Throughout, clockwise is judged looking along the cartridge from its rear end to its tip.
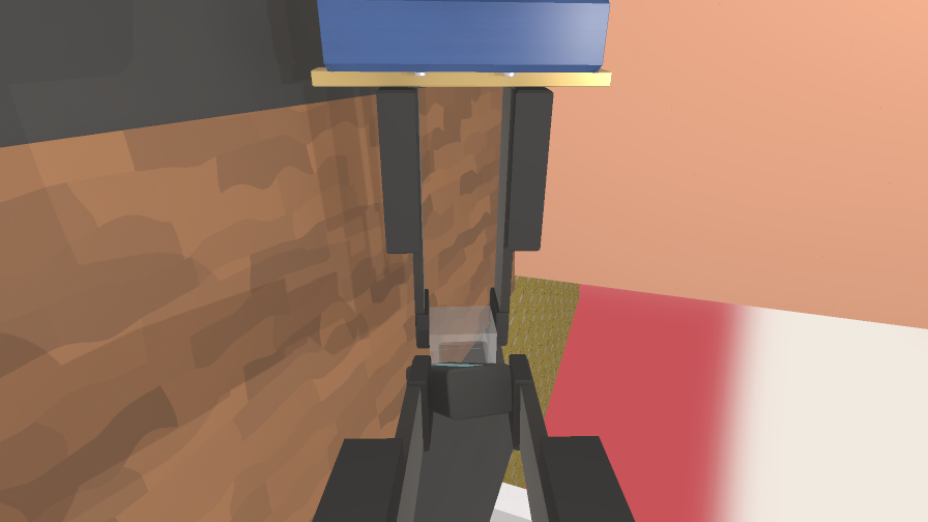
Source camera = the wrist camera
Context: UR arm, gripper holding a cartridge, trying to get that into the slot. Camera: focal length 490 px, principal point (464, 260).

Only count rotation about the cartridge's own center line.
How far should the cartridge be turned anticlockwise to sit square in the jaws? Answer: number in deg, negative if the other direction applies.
-4
